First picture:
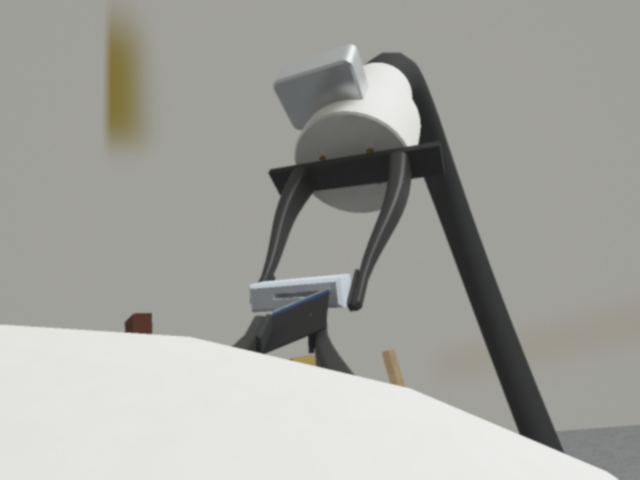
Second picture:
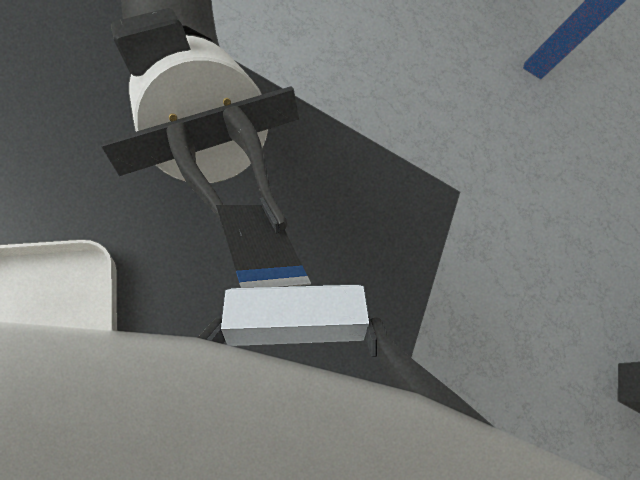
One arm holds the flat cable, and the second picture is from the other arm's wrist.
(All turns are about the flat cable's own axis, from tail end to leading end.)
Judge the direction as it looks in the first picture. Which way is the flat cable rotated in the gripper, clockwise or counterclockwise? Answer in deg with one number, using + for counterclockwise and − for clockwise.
+22.8
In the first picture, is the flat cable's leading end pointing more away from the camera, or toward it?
Away
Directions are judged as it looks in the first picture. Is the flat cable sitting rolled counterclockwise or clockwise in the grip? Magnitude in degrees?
Counterclockwise, 22.8 deg
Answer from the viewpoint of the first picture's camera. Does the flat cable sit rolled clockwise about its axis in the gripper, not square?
No
